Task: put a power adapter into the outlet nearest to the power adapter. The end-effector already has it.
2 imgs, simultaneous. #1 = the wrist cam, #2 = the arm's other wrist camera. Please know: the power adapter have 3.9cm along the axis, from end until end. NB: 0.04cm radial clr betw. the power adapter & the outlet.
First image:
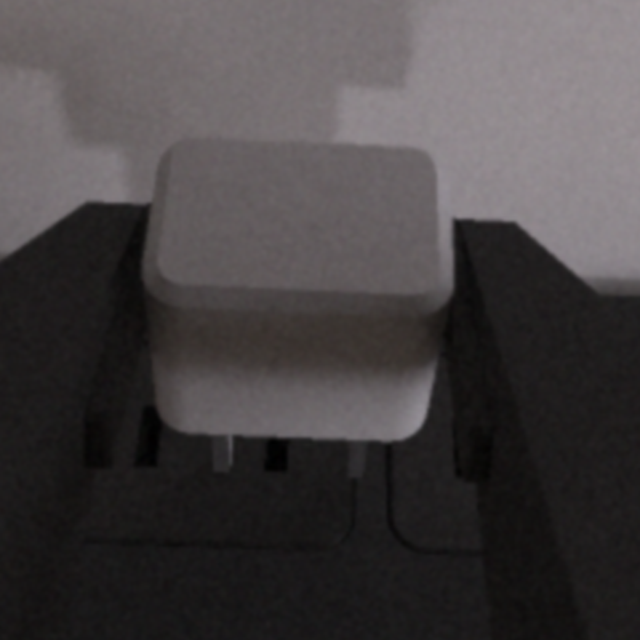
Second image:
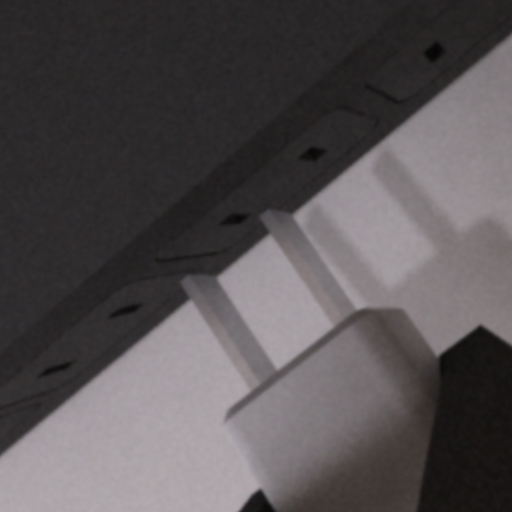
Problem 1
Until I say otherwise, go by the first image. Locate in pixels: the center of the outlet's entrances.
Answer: (213, 438)
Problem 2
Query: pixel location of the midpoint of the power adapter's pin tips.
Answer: (289, 444)
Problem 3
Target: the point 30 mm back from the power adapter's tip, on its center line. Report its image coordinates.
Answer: (298, 277)
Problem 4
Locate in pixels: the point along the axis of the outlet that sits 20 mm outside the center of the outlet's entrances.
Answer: (210, 311)
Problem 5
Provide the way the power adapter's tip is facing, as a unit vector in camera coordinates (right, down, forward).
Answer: [-0.07, 0.68, 0.73]
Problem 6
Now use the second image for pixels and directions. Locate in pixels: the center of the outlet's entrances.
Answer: (273, 187)
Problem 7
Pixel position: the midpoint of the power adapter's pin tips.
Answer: (234, 244)
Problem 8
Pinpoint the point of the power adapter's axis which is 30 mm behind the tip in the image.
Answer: (373, 453)
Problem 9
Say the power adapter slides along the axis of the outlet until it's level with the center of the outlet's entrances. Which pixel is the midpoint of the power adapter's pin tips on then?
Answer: (220, 226)
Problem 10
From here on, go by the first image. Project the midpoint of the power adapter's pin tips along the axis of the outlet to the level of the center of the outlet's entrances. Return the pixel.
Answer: (289, 460)
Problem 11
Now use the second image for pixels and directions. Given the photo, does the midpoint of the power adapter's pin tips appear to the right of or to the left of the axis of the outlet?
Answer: left
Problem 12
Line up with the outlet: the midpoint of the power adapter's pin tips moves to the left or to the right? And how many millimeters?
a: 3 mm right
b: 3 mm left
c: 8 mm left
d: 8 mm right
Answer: d
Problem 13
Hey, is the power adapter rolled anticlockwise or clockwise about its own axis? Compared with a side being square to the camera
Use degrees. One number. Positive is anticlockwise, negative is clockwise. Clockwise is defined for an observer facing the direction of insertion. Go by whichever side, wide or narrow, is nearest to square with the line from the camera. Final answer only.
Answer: 21
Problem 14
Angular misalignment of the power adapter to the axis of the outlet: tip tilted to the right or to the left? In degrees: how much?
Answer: right, 3 deg
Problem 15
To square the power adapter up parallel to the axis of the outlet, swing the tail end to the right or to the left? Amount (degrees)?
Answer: right, 3 deg
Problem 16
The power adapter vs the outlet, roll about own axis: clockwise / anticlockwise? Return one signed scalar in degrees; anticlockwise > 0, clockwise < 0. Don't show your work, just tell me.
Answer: 0
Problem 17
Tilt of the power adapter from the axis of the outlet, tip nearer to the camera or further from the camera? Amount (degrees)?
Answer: further, 7 deg
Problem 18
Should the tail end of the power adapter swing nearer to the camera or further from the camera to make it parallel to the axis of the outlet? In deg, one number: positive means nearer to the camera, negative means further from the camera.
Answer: -7
